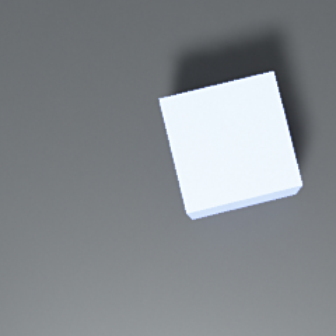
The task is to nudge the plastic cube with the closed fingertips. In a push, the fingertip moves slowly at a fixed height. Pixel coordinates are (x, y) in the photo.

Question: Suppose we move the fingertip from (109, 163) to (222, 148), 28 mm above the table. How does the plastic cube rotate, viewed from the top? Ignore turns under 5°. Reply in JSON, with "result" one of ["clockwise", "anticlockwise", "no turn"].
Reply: {"result": "no turn"}
